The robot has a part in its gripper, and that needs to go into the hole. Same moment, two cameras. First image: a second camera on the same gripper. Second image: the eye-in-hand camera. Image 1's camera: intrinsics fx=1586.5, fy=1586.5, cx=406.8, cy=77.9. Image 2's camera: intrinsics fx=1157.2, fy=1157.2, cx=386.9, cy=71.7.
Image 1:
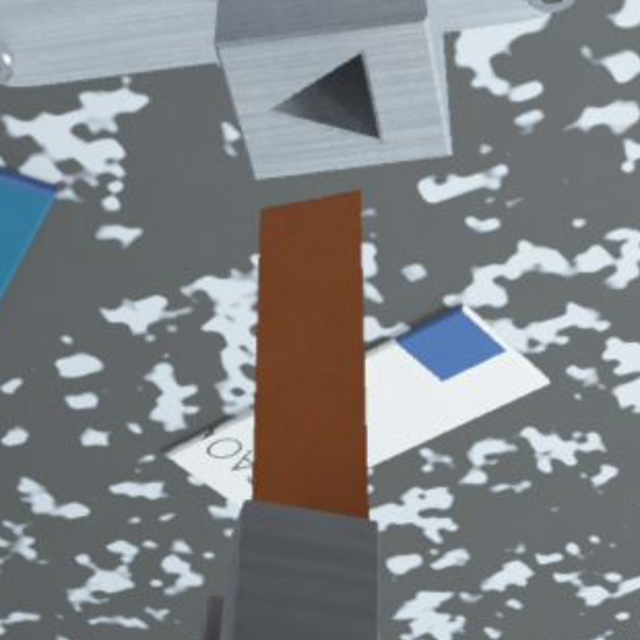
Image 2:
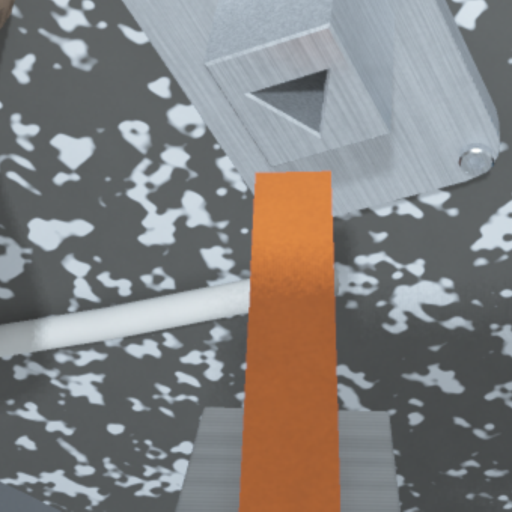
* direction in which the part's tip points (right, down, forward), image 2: [-0.06, -0.61, 0.79]
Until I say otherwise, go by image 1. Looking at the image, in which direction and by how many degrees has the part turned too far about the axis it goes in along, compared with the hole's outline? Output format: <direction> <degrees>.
clockwise 24
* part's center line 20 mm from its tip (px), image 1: [319, 394]
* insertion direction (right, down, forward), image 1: [-0.03, -0.66, 0.75]
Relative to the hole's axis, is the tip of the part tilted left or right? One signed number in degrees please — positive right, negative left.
-1
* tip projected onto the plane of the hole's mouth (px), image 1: [320, 105]
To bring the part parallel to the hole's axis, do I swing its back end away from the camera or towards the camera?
towards
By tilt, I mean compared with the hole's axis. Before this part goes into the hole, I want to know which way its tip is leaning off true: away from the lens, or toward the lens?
Toward the lens
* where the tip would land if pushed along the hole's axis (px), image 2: [303, 109]
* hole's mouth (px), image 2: [298, 100]
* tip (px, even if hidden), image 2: [293, 185]
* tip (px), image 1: [318, 214]
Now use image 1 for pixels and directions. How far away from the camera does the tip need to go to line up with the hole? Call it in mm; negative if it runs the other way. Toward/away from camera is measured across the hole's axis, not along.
0
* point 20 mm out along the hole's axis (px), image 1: [336, 247]
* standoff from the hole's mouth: 15 mm
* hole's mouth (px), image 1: [336, 103]
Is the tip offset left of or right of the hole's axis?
left
